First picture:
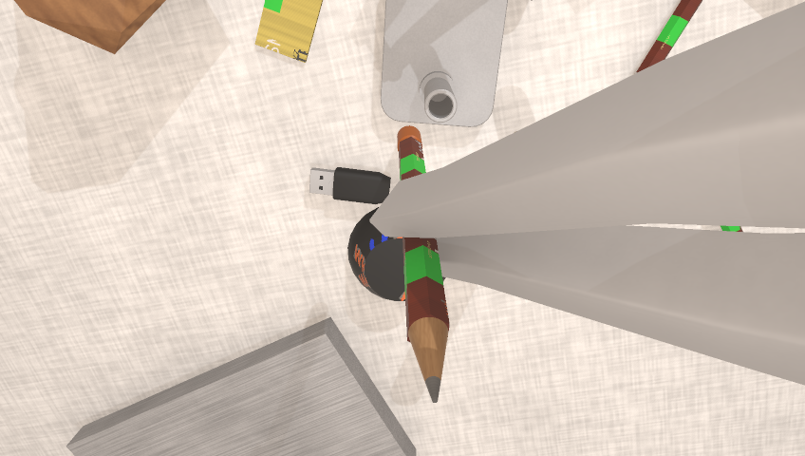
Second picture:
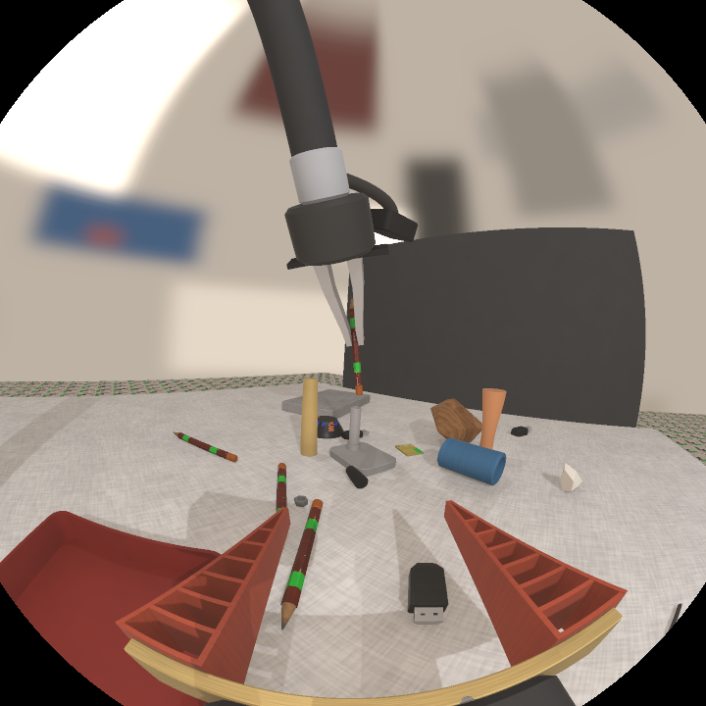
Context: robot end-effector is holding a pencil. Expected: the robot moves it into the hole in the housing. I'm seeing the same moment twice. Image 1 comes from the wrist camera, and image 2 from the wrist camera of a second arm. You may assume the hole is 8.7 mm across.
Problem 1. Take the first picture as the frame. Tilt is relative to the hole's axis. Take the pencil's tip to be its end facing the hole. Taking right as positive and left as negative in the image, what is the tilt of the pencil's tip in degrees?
-3°

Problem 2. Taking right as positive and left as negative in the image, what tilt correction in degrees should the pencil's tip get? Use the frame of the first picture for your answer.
3°

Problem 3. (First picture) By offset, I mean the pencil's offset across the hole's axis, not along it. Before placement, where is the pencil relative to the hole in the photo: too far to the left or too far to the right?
It's too far to the left.

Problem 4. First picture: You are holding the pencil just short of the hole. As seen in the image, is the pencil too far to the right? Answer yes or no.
No

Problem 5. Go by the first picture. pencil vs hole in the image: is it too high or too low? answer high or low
low

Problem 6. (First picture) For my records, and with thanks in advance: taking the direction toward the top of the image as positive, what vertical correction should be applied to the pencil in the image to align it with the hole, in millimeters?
+9 mm

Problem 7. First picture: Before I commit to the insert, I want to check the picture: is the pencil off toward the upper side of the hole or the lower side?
It's off toward the lower side in the picture.

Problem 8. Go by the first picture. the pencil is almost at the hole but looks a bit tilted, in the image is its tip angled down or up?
its tip is angled up.

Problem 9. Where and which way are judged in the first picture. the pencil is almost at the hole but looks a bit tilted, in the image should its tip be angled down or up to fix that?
its tip should be angled down.
